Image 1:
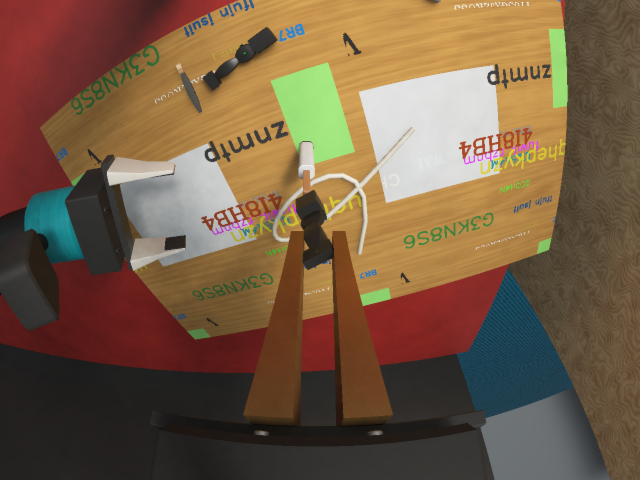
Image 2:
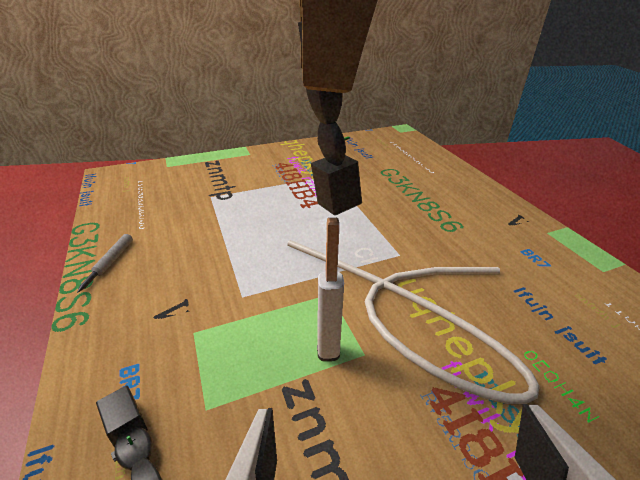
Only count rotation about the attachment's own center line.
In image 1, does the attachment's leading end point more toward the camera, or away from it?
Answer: away

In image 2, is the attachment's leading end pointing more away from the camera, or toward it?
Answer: away

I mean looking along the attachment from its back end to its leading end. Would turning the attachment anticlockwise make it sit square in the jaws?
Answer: no
